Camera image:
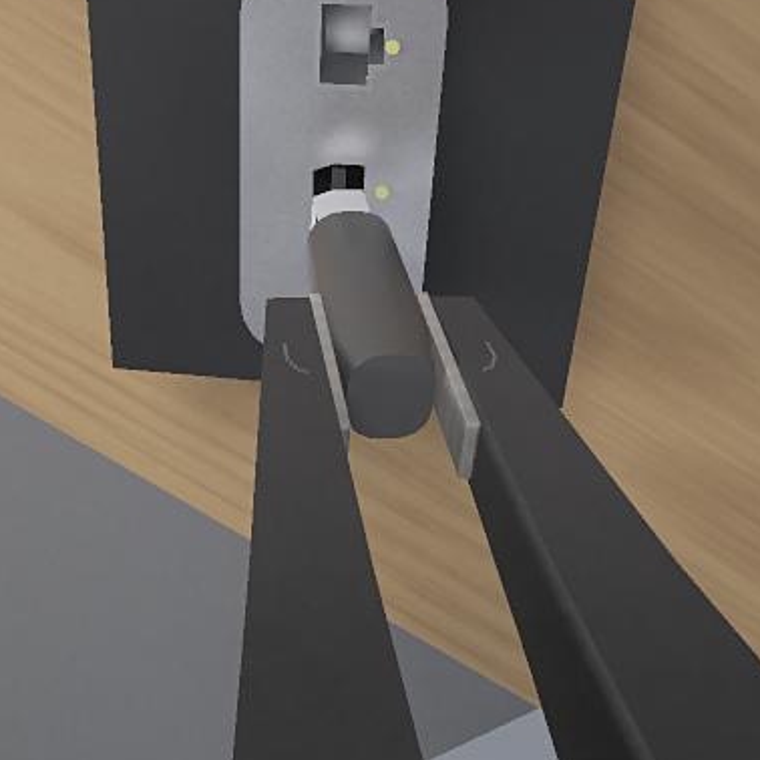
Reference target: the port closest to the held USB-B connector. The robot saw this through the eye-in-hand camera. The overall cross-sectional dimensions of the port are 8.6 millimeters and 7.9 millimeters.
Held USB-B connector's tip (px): (335, 212)
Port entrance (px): (337, 189)
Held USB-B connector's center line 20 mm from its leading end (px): (357, 285)
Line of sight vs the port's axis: 26 deg
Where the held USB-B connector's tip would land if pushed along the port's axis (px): (337, 195)

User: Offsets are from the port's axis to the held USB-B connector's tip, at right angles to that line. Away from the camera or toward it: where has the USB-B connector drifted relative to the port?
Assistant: Away from it

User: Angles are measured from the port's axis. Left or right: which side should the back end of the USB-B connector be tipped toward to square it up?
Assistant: Left
